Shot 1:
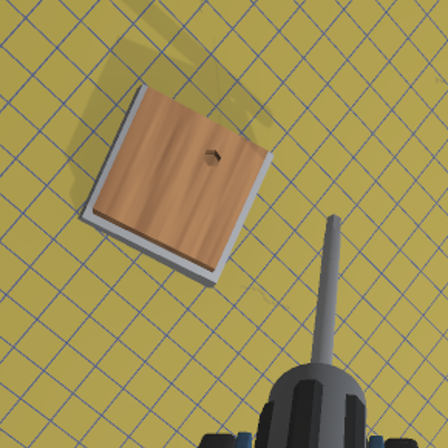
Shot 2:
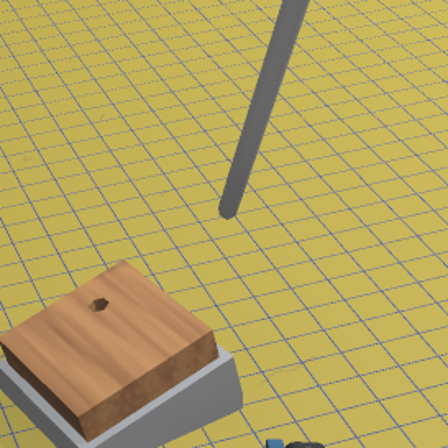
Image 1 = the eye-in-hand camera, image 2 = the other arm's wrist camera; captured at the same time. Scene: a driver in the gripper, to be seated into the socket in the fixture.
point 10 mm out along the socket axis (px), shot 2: (84, 262)
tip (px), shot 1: (333, 221)
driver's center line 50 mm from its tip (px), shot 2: (280, 47)
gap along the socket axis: 3.1 mm
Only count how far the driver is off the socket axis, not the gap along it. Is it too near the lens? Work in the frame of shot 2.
No
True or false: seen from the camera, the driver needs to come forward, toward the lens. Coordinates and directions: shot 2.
True
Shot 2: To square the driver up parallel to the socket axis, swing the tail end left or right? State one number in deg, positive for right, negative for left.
-13.1
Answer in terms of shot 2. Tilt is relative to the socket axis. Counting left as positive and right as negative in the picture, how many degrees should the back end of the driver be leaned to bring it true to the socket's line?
13.1°
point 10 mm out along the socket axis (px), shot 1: (216, 146)
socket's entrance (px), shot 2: (98, 305)
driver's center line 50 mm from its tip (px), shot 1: (325, 311)
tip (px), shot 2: (226, 211)
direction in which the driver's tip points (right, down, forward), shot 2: [-0.08, 0.25, 0.96]
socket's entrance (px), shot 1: (212, 158)
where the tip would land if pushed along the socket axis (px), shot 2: (230, 225)
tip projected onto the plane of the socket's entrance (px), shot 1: (331, 223)
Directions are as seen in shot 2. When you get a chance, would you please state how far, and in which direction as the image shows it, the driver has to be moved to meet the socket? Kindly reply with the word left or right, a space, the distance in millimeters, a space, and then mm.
left 27.1 mm
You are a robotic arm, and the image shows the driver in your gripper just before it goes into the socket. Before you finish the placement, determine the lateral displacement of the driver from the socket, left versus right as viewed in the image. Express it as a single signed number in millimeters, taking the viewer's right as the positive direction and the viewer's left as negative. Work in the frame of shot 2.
+27.1 mm
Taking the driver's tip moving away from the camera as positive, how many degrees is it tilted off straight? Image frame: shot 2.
29.3°
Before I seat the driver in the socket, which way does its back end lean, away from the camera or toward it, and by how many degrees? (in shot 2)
Toward the camera, by 29.3 degrees.
